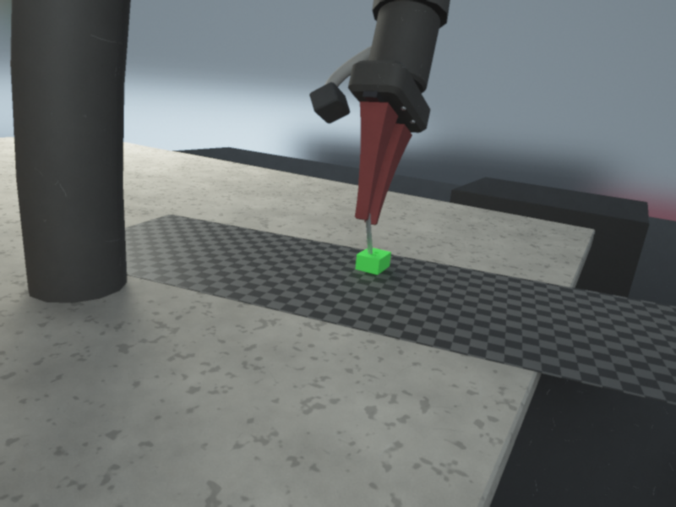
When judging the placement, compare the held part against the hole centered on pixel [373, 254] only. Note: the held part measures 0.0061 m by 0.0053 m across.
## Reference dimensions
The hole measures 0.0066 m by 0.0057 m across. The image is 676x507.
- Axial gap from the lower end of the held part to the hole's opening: 1 mm
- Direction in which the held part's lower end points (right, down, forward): [0.10, 0.72, 0.69]

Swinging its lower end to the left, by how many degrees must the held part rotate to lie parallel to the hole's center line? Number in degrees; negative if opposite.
7

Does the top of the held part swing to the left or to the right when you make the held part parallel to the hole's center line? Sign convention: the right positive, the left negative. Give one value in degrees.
7
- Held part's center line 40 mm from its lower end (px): [368, 224]
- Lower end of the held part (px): [370, 252]

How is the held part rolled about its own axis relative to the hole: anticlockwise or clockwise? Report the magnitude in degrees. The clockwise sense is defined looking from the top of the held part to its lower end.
Unclear from this view: probably between 32 degrees clockwise and 50 degrees anticlockwise. A closer look or another angle would help.
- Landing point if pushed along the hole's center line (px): [370, 253]
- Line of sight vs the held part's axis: 46 degrees
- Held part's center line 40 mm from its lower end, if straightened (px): [374, 217]

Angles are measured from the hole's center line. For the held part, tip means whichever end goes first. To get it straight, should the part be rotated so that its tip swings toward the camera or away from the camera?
Toward the camera

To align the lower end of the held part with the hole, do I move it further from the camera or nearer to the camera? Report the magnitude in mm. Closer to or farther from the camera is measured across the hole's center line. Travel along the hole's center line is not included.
Hard to tell from this view: probably between 4 mm nearer and 11 mm further. I'd look again from closer, or from another side.
